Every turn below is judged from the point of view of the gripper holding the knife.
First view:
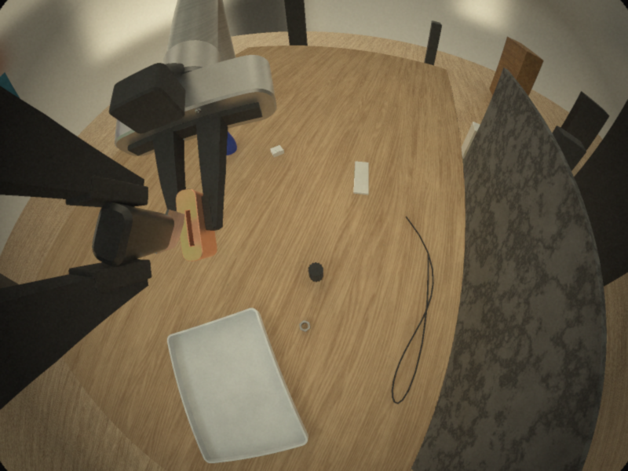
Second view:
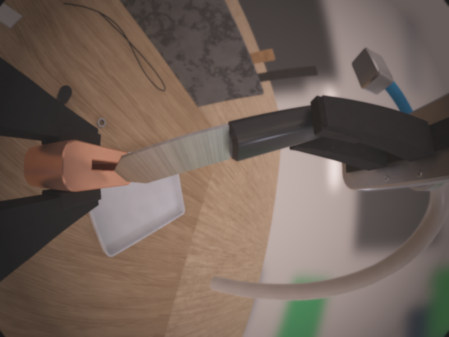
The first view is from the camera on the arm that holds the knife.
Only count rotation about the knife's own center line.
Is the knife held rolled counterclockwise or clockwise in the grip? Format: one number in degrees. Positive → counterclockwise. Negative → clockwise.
-20
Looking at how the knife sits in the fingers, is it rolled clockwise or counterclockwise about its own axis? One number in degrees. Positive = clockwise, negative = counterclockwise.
20
